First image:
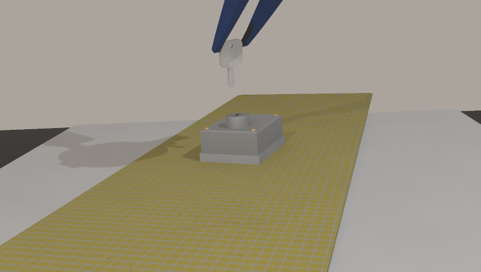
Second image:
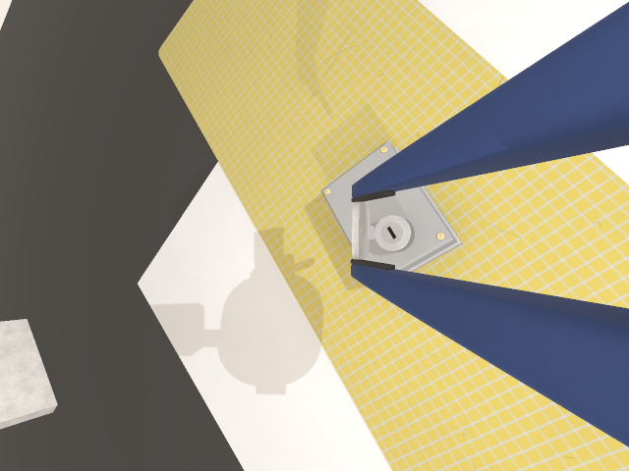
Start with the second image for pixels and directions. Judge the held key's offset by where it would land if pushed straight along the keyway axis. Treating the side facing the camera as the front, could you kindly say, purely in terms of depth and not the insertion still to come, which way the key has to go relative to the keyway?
Toward the front
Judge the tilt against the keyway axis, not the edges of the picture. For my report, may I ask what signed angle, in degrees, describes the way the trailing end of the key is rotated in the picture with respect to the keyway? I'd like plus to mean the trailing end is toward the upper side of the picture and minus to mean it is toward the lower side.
-2°
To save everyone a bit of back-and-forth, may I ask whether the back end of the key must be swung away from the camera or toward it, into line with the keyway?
Away
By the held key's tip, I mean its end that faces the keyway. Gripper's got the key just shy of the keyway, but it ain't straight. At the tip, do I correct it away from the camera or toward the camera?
Toward
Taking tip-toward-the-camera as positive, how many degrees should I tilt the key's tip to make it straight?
11 degrees
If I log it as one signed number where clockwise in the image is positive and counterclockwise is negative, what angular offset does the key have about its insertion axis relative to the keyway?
33°
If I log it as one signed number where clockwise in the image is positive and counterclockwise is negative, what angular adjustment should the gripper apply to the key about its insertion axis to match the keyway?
-33°
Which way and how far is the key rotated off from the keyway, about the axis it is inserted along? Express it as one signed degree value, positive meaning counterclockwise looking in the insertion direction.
-33°
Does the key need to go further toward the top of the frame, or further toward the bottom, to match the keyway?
Further toward the top
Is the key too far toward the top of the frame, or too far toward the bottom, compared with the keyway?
Too far toward the bottom
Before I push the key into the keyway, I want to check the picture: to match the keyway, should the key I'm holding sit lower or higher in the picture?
higher
